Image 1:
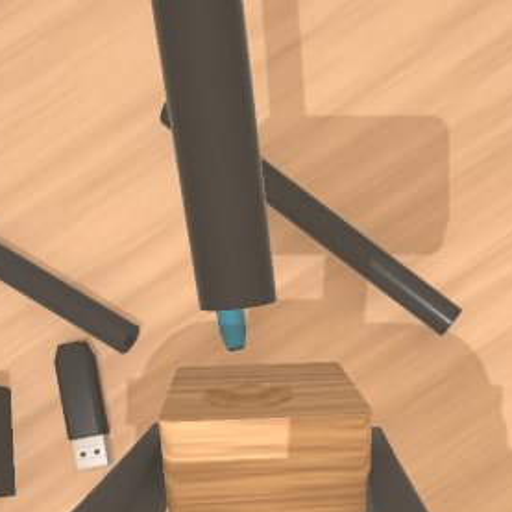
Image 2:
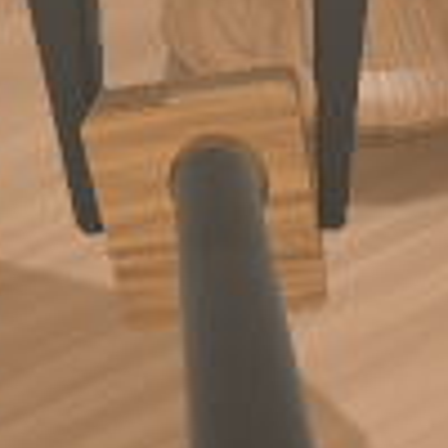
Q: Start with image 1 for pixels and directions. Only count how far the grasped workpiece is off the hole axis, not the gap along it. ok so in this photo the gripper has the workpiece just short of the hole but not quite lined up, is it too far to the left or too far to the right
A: too far to the left
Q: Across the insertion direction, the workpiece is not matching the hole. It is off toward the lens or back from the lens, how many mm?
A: Toward the lens, 4 mm.
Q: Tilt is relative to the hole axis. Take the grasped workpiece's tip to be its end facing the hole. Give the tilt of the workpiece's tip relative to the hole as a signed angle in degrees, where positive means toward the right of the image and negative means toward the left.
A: +5°
